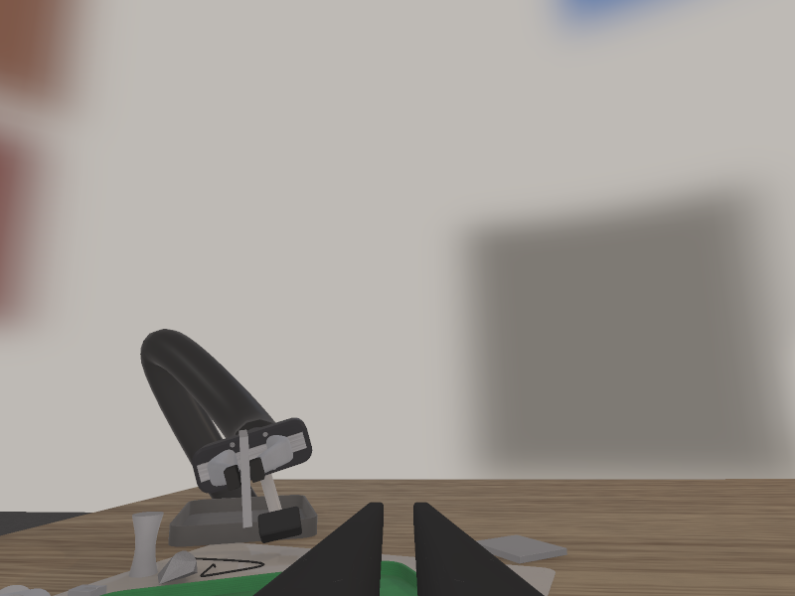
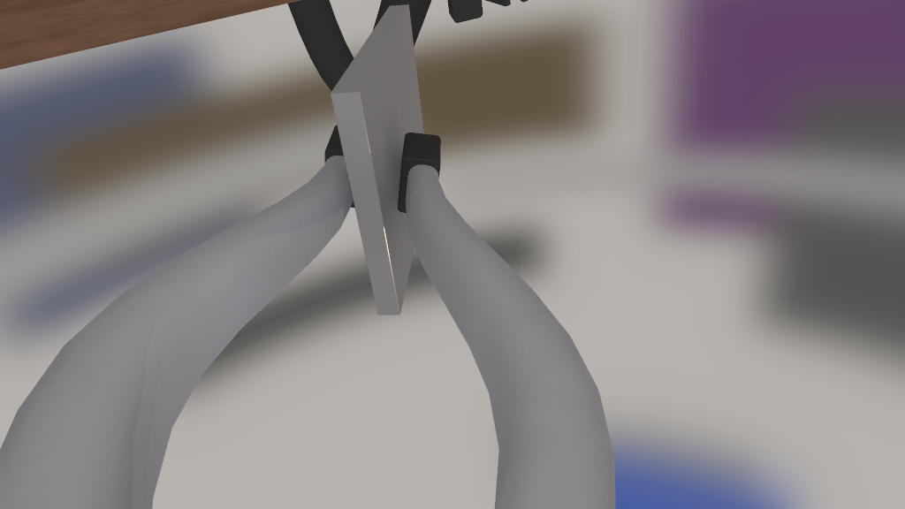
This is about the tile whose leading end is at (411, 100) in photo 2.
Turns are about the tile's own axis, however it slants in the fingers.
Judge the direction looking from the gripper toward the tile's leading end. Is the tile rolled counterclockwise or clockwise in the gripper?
Counterclockwise
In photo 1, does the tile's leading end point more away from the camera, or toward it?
Toward
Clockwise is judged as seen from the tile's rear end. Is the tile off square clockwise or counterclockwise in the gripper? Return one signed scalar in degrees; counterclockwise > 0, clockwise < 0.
11.9
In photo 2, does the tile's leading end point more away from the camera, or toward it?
Away
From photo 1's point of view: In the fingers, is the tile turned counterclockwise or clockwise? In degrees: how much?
11.9° clockwise
